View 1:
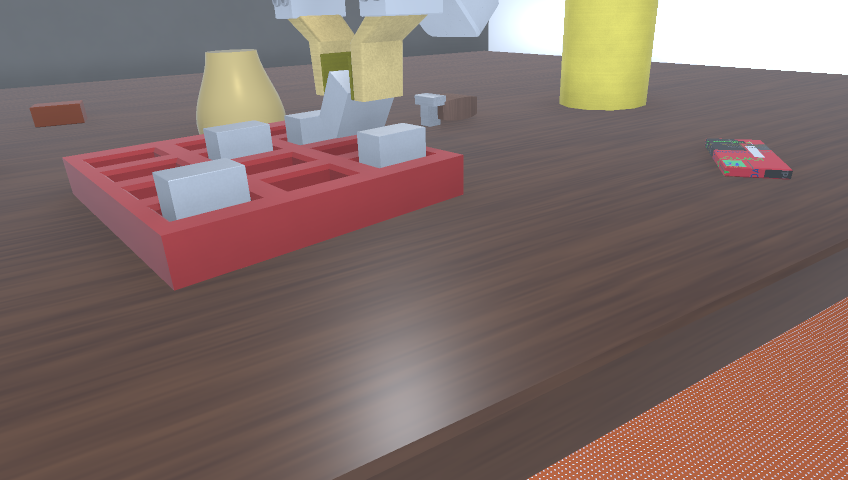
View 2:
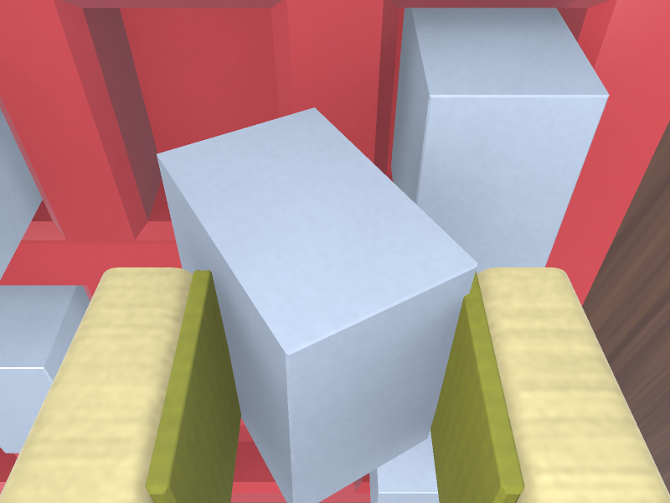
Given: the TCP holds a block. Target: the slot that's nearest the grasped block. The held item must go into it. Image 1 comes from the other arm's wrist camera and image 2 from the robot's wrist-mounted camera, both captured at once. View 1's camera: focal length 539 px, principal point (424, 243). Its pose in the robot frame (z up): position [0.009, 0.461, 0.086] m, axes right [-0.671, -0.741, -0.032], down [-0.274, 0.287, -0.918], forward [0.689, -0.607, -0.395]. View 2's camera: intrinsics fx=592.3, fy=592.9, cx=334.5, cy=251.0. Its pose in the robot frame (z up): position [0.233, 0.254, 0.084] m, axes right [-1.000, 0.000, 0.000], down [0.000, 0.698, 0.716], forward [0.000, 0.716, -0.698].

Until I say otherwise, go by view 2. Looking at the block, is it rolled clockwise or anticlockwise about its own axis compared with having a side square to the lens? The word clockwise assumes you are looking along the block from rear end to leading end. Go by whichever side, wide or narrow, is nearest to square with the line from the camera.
clockwise

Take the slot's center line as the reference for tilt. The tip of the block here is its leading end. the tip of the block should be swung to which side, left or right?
right

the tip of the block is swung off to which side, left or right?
left

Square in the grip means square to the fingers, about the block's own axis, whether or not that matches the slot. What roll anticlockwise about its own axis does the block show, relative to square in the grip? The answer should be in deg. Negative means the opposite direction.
-2

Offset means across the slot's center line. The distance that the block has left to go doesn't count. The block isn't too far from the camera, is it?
Yes, it is.

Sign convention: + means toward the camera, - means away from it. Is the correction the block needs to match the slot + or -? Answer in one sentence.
The correction is +.

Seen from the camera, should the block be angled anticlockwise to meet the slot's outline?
Yes

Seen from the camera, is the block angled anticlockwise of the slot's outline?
No
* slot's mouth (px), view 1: (351, 145)
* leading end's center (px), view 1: (351, 123)
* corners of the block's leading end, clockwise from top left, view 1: (319, 116), (365, 109), (383, 130), (336, 138)
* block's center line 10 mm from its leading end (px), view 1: (356, 107)
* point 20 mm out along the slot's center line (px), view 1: (348, 107)
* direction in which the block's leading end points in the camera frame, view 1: [-0.31, 0.64, 0.70]
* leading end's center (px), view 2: (249, 232)
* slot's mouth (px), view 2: (197, 139)
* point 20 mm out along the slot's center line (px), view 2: (167, 250)
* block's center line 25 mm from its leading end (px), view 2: (365, 393)
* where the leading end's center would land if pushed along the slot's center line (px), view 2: (259, 163)
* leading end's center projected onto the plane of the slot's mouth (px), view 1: (353, 149)
